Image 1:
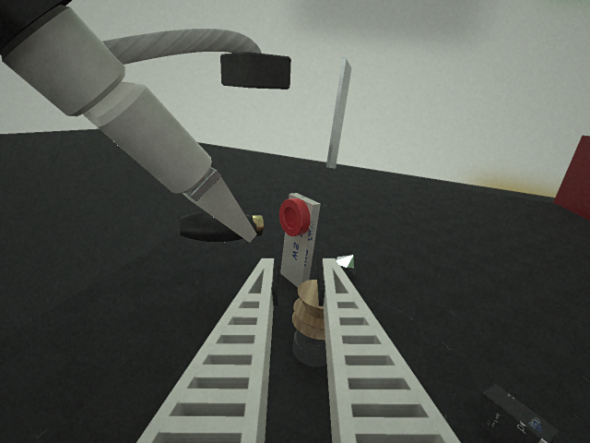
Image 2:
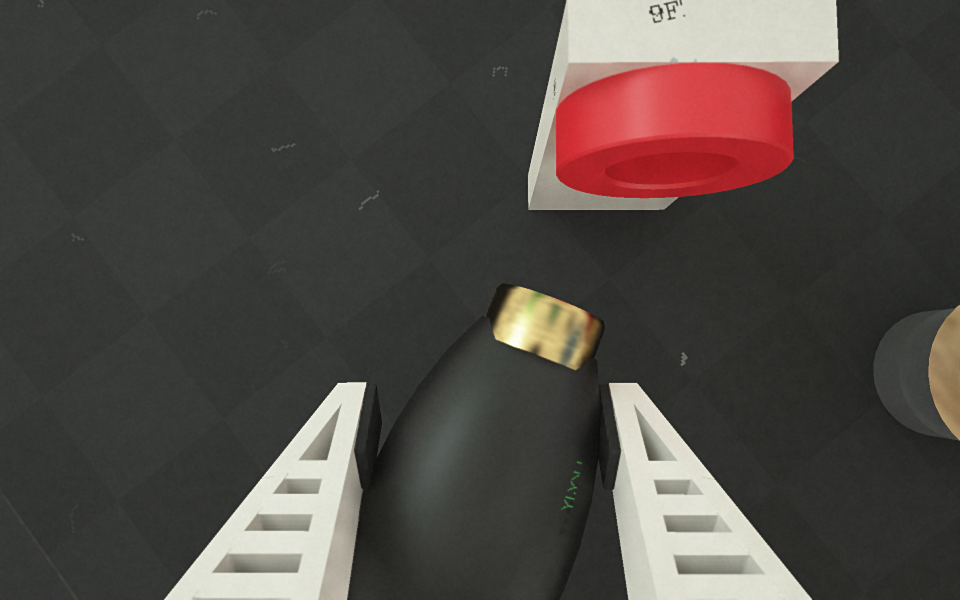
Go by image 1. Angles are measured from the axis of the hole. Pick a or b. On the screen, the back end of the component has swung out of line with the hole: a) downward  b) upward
b

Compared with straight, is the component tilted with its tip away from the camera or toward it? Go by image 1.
It's tilted with its tip toward the camera.

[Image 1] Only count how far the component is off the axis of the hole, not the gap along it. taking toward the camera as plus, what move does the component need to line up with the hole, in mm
+20.4 mm

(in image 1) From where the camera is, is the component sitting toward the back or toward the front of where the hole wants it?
back

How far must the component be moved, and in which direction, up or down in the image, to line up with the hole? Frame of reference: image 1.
2.8 mm up

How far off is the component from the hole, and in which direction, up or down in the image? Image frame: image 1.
2.8 mm down
